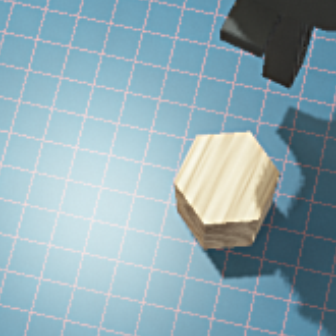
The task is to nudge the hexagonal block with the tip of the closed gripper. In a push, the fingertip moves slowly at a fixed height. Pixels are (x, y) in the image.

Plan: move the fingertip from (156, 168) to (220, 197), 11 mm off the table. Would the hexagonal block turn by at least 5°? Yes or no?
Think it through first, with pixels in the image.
In the image, it goes mostly right.
The center of mass is at (225, 193). Projected to the push's height, it's at (224, 199).
The push's line passes through the center of mass.
Pushing right, through the center of mass, slides it with almost no turn.
Answer: No
